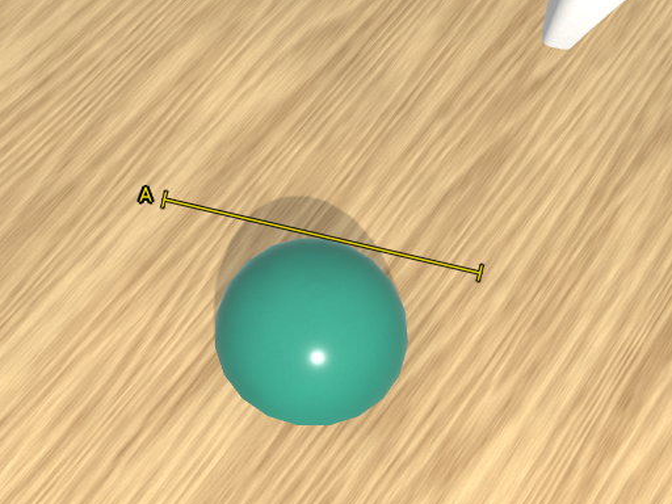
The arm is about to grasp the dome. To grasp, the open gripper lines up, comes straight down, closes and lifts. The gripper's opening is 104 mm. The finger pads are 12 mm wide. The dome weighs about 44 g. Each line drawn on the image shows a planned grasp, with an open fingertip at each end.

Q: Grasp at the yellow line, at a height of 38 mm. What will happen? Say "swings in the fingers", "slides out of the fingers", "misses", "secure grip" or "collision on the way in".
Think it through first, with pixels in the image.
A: Open fingertips: (164, 199) and (480, 272)
Way in: clear.
Between the pads: nothing. They close 8 mm short of it.
Answer: misses
